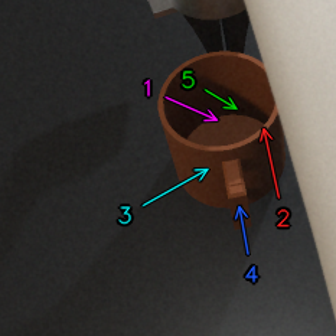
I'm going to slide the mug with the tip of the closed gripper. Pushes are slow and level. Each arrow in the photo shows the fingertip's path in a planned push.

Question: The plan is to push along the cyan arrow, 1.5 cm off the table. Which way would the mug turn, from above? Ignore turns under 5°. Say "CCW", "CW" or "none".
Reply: none

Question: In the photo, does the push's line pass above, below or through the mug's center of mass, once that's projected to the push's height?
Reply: Through it

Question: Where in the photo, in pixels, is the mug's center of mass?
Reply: (227, 142)

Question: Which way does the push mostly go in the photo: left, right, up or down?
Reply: right

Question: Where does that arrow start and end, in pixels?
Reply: From (142, 205) to (207, 169)
